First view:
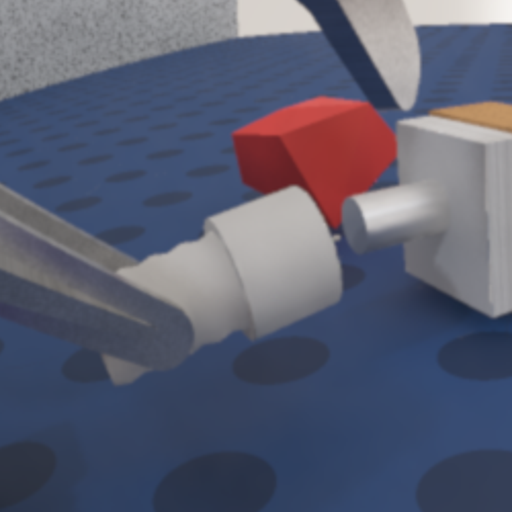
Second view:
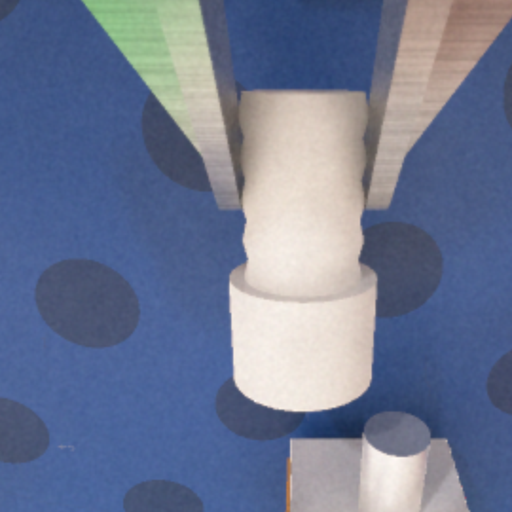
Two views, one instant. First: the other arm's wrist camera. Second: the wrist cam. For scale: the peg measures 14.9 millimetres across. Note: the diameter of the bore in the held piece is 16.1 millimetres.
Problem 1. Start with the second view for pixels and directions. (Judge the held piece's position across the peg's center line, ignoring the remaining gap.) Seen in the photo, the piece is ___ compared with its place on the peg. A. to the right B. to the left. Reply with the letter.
B
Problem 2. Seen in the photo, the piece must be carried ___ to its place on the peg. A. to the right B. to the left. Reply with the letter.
A
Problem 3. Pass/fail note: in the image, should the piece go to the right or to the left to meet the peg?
To the right
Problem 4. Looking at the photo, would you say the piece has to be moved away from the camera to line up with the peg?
Yes
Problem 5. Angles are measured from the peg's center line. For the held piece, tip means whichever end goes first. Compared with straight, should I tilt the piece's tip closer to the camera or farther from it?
Farther from the camera.
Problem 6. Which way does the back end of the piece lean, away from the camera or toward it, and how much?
Away from the camera, 7 degrees.
